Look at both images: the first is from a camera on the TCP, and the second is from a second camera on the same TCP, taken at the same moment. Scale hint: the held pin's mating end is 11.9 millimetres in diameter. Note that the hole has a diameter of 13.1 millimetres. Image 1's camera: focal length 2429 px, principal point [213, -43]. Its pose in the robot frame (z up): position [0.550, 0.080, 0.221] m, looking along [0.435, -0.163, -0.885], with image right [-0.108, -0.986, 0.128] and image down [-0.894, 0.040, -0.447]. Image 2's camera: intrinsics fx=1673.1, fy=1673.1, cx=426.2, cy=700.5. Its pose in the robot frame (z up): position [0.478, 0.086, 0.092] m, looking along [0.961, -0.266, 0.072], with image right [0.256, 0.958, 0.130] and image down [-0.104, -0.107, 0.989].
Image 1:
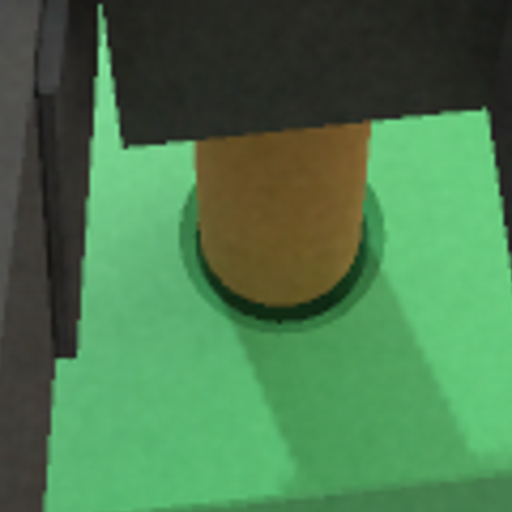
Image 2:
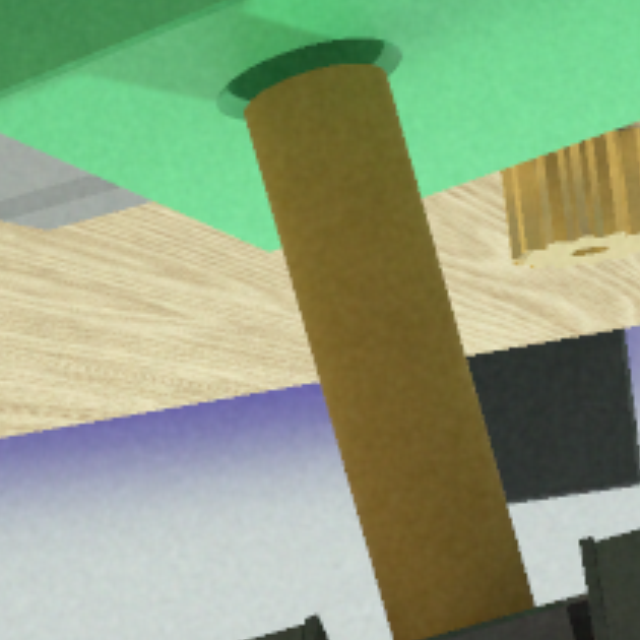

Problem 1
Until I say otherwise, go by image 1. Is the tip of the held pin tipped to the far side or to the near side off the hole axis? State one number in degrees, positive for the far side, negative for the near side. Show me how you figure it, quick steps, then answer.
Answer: Tip at [279, 228]
30 mm back along its center line: [282, 66]
If it were straight, that would be at [284, 68]
The difference has a component of 2.5 px to the far side
At about 14.57 px/mm, that's 2.5 / 14.57 = 0.2 mm
Its back end leans asin(0.2 / 30) = 0° that way
So: 0
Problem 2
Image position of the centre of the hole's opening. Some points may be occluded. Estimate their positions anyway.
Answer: [282, 234]
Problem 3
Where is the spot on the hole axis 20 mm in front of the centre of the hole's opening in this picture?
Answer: [285, 134]
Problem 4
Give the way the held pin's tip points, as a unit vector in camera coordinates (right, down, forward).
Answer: [0.02, 0.44, 0.90]
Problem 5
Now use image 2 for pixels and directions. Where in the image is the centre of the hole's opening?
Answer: [309, 81]
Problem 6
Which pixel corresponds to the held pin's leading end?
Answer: [315, 95]
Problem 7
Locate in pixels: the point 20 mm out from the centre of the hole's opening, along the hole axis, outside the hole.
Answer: [376, 322]
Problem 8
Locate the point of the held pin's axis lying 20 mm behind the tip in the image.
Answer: [383, 337]
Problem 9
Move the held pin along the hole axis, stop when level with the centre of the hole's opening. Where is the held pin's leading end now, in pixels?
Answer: [311, 80]
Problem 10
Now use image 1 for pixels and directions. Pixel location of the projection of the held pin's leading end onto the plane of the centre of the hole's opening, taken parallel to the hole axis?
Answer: [279, 234]
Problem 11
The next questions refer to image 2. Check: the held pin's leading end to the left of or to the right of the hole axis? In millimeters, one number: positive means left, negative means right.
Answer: -0.2
